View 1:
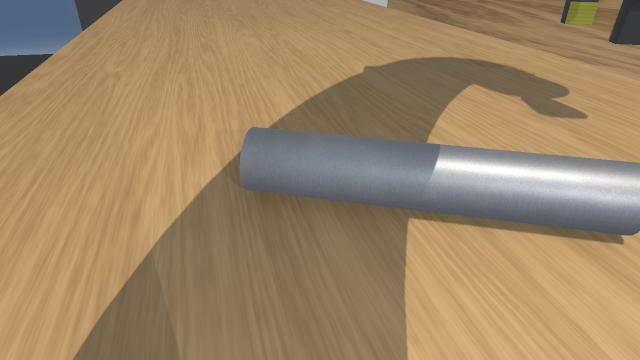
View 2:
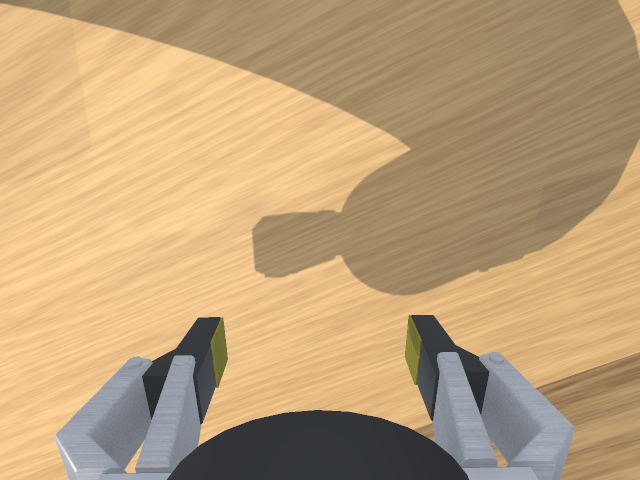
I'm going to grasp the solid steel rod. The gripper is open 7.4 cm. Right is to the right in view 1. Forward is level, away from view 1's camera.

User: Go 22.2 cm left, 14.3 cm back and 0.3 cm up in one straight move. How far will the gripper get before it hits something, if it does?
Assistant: All the way
